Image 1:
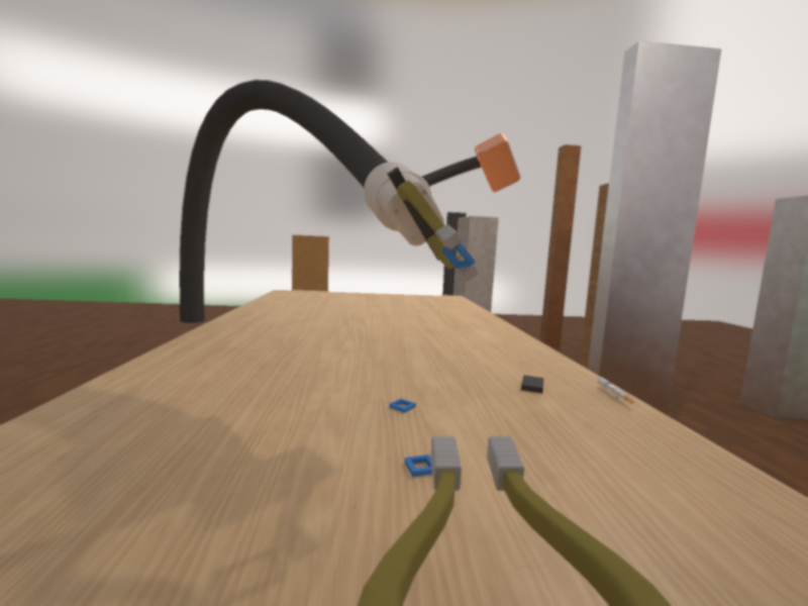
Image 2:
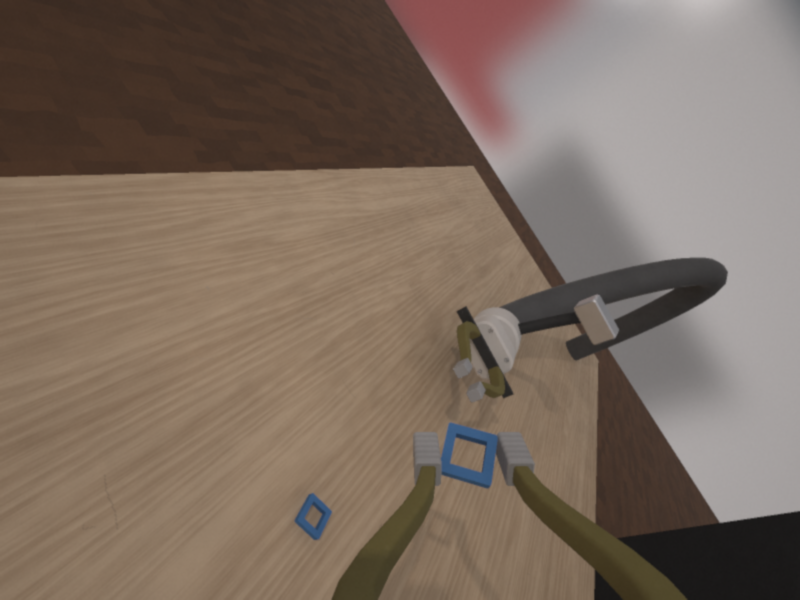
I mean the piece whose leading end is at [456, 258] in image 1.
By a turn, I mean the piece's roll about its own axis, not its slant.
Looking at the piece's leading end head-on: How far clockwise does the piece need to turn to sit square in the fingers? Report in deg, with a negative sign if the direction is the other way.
16
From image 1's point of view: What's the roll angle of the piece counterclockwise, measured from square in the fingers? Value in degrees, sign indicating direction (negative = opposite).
16
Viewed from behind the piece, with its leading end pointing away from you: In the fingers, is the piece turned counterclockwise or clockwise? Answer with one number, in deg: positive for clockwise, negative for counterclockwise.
16
